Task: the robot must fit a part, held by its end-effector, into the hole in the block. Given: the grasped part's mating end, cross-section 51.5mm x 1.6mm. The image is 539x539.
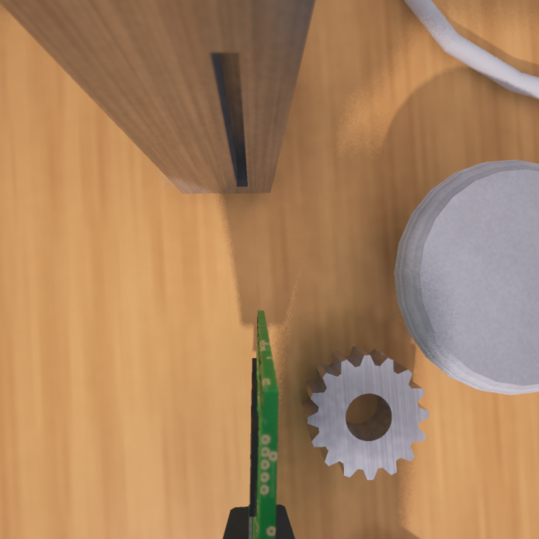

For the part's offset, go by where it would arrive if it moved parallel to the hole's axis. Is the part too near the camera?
No
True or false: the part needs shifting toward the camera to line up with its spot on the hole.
True
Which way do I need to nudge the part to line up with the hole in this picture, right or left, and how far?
Left, 3.7 mm
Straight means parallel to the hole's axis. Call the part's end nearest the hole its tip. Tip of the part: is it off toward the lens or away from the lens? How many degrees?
Toward the lens, 2°
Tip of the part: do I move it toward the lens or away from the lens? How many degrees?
Away from the lens, 2°
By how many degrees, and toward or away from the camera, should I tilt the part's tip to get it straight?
2 degrees, away from the camera.
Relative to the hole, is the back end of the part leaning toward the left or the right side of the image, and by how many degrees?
Toward the left side, 2 degrees
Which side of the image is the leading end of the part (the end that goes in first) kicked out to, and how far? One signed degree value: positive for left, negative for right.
-2°
